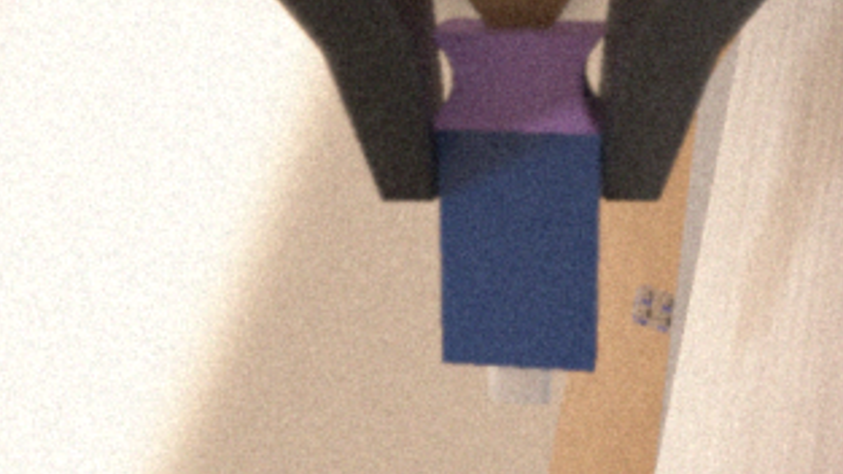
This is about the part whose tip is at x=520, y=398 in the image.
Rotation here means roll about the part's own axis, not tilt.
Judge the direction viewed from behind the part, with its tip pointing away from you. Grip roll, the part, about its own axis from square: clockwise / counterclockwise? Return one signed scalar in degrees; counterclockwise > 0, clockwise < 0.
-8

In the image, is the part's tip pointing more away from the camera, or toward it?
Away

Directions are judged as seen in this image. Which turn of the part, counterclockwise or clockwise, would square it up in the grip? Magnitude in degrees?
8 degrees counterclockwise
